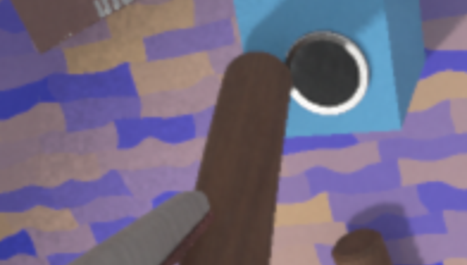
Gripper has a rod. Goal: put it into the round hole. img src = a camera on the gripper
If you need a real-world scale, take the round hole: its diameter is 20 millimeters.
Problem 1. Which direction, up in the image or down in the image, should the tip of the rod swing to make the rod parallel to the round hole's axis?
Down

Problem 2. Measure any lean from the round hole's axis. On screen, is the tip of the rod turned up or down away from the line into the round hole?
up

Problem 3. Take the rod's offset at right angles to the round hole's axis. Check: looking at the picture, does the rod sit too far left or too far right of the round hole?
Too far left

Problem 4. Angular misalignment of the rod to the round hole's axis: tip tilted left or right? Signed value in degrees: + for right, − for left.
-10

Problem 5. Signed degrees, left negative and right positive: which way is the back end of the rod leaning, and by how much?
+10°
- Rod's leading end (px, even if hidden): [258, 80]
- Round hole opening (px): [325, 74]
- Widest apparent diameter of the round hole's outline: 73 px
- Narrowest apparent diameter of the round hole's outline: 66 px
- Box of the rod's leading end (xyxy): [229, 53, 287, 105]
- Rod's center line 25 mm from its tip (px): [247, 131]
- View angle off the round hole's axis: 29 degrees
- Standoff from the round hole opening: 2.9 mm
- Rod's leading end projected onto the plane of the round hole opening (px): [261, 75]
